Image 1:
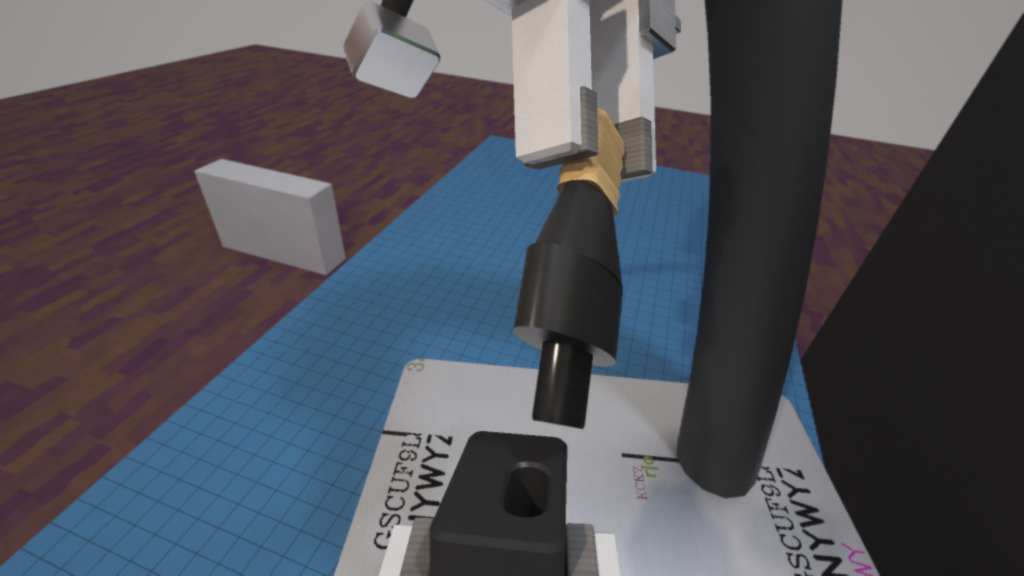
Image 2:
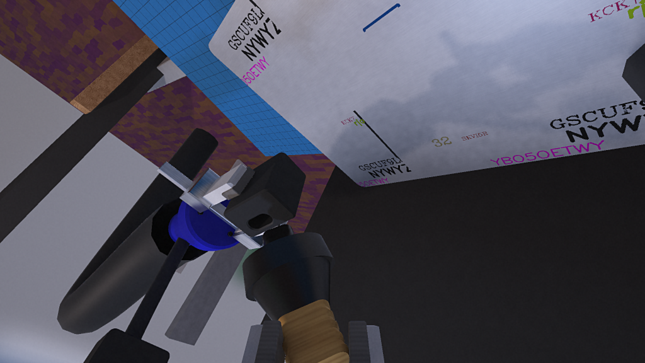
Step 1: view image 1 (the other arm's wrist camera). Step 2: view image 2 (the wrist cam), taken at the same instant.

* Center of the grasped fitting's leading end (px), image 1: (558, 425)
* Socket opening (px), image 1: (527, 487)
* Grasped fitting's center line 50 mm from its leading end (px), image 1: (580, 259)
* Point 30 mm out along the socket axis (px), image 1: (530, 376)
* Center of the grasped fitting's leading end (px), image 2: (277, 232)
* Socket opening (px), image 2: (259, 222)
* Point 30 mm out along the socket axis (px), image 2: (246, 257)
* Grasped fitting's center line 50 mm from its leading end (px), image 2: (294, 285)
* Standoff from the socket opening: 10 mm
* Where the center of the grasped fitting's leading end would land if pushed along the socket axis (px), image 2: (280, 221)
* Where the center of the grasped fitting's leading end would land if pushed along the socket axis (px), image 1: (557, 459)
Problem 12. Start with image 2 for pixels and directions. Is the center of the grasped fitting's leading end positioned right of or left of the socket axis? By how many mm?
Right, 14 mm
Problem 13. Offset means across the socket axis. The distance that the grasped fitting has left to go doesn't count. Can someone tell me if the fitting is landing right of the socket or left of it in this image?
It's landing right of it.
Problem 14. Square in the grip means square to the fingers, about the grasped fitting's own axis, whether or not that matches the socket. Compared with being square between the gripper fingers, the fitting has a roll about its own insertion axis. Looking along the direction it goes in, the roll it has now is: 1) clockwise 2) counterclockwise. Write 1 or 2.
2
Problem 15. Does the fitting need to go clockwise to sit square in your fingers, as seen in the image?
Yes
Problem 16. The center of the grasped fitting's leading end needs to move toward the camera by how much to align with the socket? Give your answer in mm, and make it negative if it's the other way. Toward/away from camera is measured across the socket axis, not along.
-8
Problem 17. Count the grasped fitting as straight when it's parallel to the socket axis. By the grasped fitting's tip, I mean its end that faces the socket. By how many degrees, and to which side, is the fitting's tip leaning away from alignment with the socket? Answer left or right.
19 degrees, left
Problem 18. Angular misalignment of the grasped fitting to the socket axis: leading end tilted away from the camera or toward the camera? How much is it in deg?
Away, 22 degrees
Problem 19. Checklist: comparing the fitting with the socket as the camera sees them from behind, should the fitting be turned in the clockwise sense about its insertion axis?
No
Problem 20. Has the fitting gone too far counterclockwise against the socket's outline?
No
